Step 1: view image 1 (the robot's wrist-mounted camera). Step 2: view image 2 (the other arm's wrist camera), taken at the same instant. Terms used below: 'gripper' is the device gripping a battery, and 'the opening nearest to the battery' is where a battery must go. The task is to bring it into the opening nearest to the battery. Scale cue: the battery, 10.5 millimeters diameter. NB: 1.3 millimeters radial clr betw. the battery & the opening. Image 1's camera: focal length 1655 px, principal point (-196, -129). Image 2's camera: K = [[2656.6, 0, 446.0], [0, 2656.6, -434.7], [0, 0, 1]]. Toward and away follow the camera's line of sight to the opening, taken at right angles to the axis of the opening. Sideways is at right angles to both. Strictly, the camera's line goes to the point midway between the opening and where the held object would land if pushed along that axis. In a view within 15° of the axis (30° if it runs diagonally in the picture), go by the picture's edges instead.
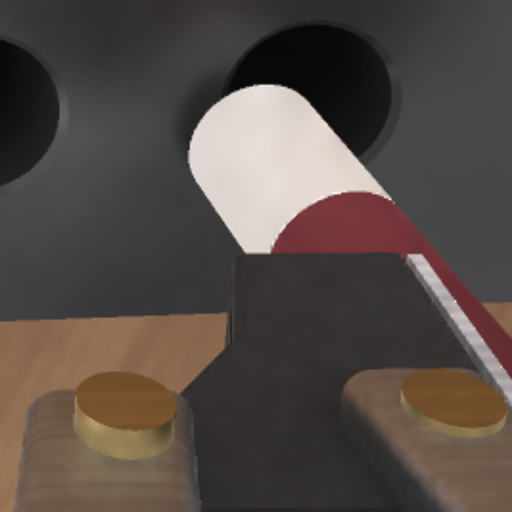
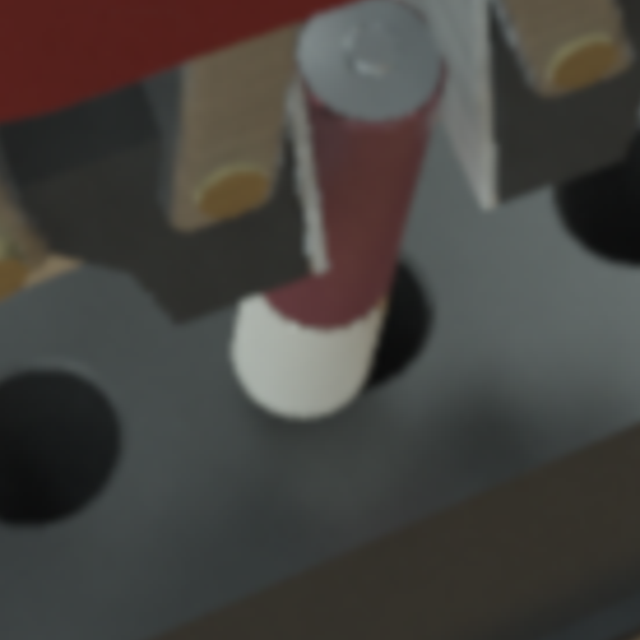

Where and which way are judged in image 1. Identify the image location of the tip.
(251, 141)
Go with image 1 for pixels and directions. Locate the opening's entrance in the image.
(310, 105)
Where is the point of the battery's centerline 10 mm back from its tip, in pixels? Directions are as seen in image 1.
(308, 215)
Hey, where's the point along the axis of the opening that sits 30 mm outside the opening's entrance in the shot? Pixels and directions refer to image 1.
(462, 320)
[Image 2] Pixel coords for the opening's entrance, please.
(346, 312)
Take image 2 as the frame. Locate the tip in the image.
(300, 354)
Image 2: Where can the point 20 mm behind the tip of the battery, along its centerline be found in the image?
(329, 231)
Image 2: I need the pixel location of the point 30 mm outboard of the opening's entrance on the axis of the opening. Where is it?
(319, 103)
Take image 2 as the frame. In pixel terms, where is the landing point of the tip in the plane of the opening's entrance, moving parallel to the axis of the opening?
(301, 360)
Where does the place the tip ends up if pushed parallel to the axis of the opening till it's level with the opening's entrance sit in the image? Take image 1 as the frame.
(247, 135)
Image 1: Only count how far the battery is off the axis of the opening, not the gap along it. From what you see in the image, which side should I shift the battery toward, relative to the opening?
The right
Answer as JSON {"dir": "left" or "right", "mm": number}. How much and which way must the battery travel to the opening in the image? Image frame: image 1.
{"dir": "right", "mm": 5}
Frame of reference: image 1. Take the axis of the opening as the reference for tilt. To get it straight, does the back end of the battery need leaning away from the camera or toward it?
Toward the camera
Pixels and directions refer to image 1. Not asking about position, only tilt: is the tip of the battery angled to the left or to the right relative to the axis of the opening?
Left
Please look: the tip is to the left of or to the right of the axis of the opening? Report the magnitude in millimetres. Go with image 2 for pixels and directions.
4 mm left
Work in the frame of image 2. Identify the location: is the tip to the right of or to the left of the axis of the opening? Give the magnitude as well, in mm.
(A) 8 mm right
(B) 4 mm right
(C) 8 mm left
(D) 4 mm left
D
